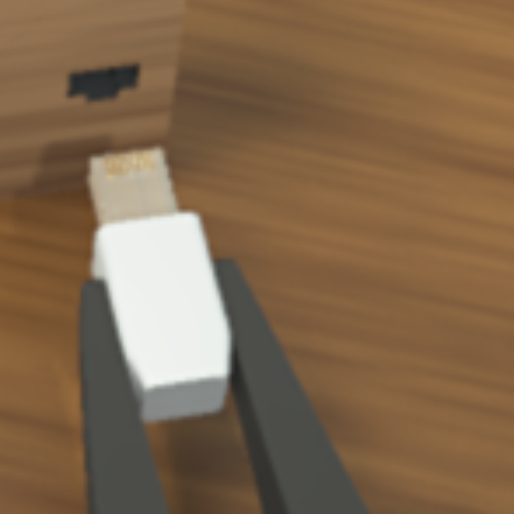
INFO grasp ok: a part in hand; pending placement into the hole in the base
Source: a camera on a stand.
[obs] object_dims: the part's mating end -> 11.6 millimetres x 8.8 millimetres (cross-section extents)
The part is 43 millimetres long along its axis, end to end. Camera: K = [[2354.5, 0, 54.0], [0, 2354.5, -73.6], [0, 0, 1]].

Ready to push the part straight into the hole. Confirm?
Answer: Yes. It's lined up and straight, so push it straight in.
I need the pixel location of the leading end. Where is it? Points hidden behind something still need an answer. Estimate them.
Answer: [124, 164]
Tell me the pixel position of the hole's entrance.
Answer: [103, 80]
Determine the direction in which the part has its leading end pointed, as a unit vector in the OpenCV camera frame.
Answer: [-0.19, -0.76, 0.62]
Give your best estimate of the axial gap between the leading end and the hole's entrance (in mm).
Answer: 17 mm
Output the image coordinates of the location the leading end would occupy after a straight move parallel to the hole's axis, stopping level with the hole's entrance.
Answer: [103, 81]
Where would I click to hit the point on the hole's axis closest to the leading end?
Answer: [125, 163]
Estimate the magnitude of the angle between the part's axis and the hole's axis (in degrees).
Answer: 0°
